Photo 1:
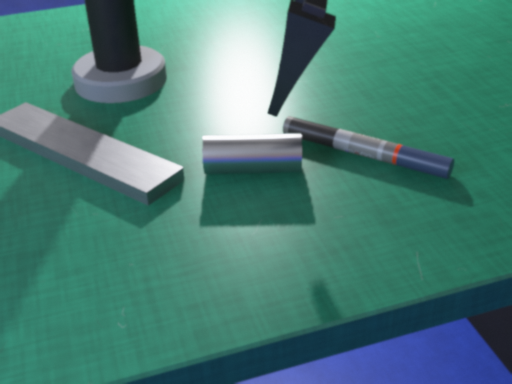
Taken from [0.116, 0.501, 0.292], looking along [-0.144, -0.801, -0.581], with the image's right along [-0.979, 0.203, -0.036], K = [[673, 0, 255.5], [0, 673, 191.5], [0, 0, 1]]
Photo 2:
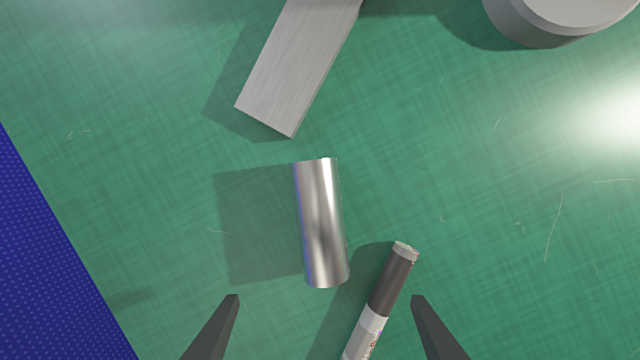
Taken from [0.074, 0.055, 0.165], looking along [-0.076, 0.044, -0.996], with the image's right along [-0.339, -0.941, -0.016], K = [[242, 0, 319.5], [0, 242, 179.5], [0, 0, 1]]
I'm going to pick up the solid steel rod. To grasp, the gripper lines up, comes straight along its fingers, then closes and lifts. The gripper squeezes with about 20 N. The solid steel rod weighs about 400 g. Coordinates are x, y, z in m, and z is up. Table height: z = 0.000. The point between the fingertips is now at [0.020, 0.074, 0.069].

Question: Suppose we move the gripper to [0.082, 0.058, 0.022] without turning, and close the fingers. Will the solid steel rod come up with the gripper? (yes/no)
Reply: no

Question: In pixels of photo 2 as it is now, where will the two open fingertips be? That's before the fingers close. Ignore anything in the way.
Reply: [253, 148] and [375, 147]

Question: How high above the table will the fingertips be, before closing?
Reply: 0.022 m
